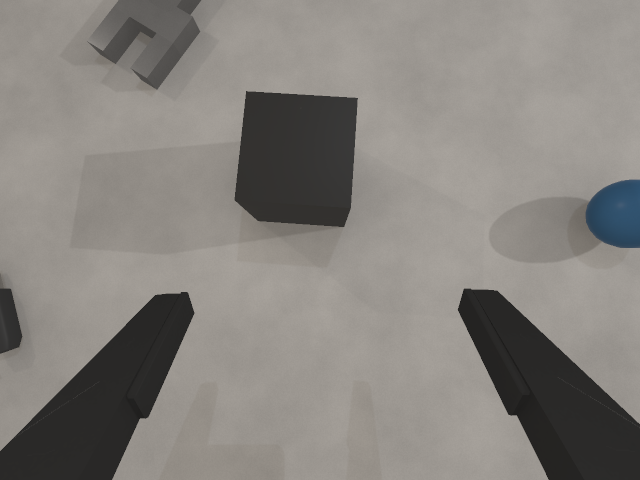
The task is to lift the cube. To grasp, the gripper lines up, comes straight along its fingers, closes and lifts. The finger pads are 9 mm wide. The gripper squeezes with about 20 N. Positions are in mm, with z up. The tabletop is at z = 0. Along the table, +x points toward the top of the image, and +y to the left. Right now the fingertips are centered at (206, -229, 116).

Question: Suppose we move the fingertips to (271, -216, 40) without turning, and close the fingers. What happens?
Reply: It's held firmly, and lifts cleanly.
